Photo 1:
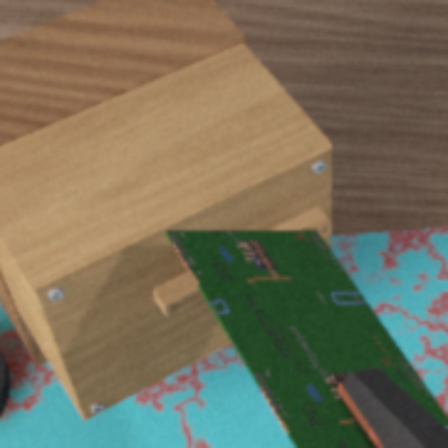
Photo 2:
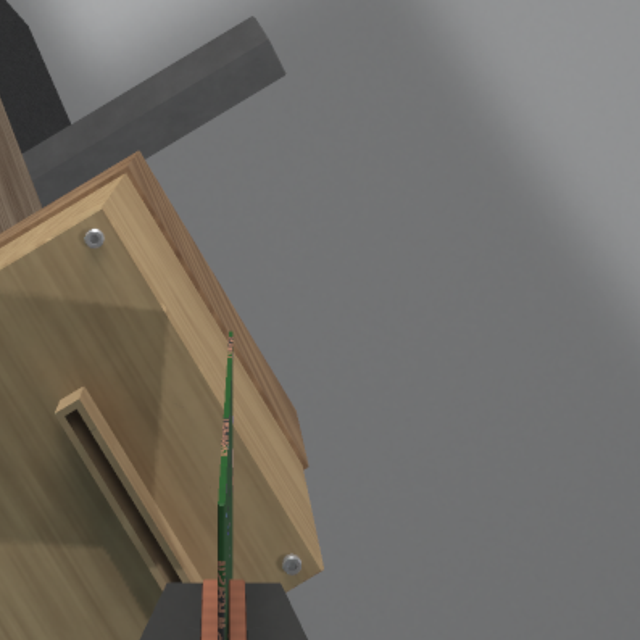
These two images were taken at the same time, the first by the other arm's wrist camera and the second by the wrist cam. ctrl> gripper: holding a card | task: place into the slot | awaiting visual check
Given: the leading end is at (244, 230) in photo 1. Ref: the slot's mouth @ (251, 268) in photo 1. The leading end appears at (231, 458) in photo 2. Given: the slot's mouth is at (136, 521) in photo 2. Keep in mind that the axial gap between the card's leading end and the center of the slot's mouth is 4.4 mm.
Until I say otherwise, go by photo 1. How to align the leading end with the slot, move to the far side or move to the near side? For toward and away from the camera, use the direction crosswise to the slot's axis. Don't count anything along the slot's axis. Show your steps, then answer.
Photo 1: leading end at (244, 230), slot at (251, 268)
Photo 2: leading end at (231, 458), slot at (136, 521)
Let g be the gap along the axis, d the offset away from photo 1's camera, and s the offset to the right in photo 1
s ≈ 5.5 mm
In photo 1 it looks -9.8 mm out along the axis: 0.85 g + 0.53 d - 0.01 s = -9.8
In photo 2 it looks 17.8 mm across the axis (right is positive): -0.52 d + 0.86 s = 17.8
Solving: g = 4.2 mm, d = -25.1 mm
So: Far side

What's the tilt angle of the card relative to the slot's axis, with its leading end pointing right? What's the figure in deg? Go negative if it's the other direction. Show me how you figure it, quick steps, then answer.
Leading end at (244, 230)
50 mm back along its center line: (330, 360)
If it were straight, that would be at (340, 355)
The difference has a component of 11.6 px left
At about 3.76 px/mm, that's 11.6 / 3.76 = 3.1 mm
Its back end leans asin(3.1 / 50) = 4° that way, so its leading end points right
So: 4

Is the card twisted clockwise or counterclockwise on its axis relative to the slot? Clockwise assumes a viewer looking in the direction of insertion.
Clockwise

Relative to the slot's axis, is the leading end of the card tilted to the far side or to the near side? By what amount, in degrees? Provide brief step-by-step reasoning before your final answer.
Leading end at (244, 230)
50 mm back along its center line: (330, 360)
If it were straight, that would be at (340, 355)
The difference has a component of 1.9 px to the near side
At about 1.62 px/mm, that's 1.9 / 1.62 = 1.2 mm
Its back end leans asin(1.2 / 50) = 1° that way, so its leading end points to the far side
So: Far side, 1 degree
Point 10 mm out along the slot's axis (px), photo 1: (267, 291)
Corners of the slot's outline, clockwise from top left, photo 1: (170, 306), (326, 227), (326, 233), (171, 312)
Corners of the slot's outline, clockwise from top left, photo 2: (64, 416), (76, 408), (208, 625), (196, 633)
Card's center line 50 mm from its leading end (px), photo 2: (226, 577)
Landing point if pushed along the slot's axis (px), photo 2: (230, 449)
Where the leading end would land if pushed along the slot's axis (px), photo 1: (237, 220)

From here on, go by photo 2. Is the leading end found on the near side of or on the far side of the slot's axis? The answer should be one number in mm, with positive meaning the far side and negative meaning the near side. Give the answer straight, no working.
-17.3

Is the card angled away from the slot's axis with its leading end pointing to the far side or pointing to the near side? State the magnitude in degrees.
Far side, 3 degrees

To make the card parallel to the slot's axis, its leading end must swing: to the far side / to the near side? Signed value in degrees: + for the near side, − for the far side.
3
